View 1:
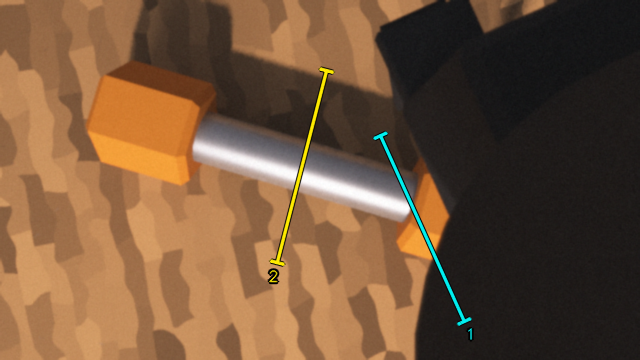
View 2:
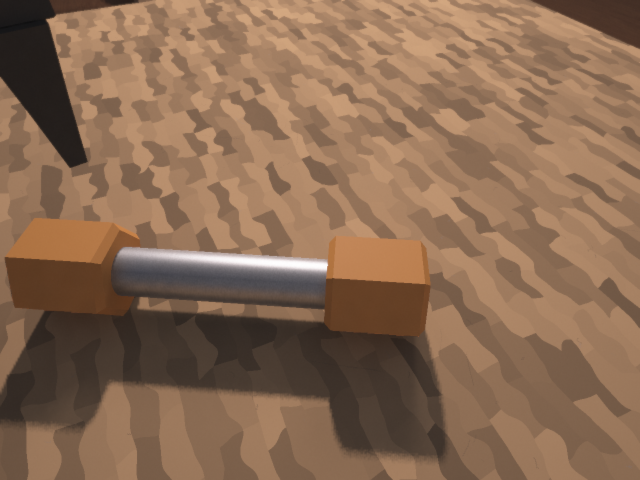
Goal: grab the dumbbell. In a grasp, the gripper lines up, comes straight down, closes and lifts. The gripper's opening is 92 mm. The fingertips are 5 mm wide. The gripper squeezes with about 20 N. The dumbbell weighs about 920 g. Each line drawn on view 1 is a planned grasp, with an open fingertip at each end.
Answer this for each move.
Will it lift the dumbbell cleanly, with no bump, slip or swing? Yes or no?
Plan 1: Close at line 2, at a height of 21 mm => Yes
